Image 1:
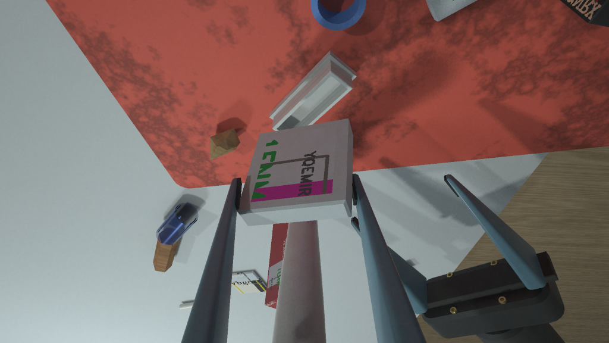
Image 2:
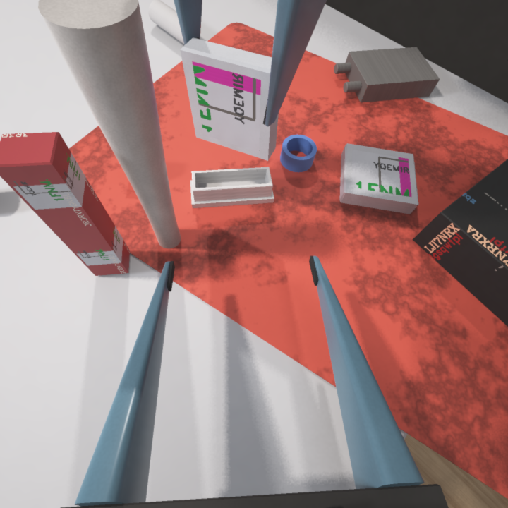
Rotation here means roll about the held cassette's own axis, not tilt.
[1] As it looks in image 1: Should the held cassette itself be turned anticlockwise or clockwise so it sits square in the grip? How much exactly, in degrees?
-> 17.5° clockwise
